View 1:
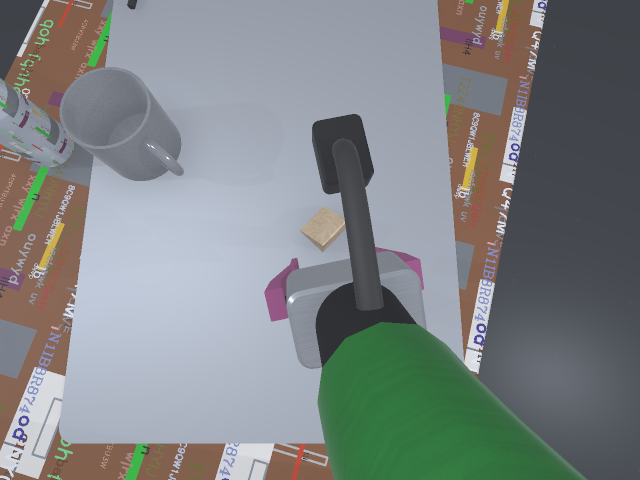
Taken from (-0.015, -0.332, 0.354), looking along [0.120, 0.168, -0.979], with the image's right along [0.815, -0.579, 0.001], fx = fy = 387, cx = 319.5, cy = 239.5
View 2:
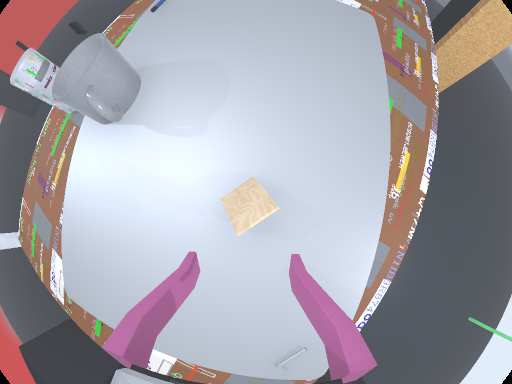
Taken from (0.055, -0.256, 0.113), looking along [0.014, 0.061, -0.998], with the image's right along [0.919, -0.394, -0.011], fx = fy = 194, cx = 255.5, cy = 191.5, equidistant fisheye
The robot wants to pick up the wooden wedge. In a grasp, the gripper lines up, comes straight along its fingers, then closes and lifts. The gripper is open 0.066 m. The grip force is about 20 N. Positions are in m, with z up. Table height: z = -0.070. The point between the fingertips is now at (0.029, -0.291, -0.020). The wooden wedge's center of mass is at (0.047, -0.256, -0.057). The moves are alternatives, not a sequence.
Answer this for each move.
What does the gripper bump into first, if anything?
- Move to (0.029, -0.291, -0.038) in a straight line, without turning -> Nothing
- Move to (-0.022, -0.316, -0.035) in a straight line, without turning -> Nothing
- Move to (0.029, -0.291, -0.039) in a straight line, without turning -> Nothing
